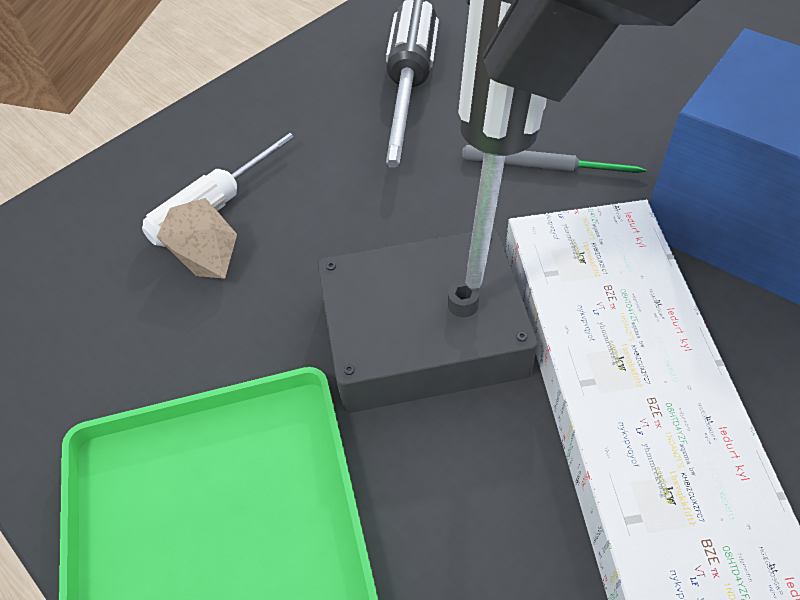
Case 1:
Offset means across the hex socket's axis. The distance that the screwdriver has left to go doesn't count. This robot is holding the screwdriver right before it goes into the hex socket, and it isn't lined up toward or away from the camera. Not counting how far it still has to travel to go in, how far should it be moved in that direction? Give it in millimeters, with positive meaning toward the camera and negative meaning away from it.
+2 mm
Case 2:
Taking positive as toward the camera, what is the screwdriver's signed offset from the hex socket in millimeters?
-2 mm
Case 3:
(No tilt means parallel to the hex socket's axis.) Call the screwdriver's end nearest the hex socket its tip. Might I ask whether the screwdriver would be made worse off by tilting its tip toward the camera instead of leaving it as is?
Yes
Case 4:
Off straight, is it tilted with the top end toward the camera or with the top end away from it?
Top away
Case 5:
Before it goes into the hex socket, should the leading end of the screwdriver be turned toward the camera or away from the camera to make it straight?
away
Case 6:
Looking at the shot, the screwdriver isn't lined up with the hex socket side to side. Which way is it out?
Right
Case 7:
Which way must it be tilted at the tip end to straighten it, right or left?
right
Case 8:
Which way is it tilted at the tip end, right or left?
left
